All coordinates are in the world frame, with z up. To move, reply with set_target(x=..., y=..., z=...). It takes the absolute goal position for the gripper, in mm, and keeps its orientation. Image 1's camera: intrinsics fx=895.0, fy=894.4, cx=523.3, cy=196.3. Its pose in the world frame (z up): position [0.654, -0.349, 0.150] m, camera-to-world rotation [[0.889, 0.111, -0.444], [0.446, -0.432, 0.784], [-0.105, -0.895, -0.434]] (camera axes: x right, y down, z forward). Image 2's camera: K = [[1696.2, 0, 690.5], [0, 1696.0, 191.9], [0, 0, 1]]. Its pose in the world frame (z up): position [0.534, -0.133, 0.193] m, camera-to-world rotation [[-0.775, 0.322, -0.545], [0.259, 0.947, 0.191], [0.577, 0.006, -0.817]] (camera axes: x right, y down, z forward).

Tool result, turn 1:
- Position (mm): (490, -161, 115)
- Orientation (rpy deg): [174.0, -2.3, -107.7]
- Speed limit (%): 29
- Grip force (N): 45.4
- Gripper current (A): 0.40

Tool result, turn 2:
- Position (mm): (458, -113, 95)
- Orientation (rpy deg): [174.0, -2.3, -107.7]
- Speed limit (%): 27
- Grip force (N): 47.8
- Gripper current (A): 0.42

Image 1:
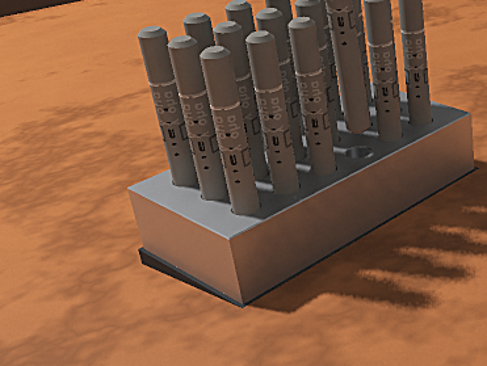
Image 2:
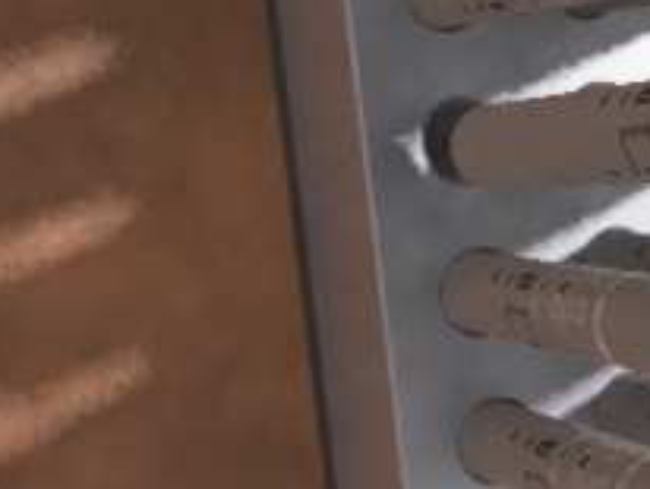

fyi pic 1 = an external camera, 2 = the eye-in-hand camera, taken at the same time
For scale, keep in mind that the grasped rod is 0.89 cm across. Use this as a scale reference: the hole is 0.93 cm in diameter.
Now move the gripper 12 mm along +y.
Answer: set_target(x=458, y=-101, z=95)
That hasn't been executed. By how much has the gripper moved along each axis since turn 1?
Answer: (-32, 48, -20)
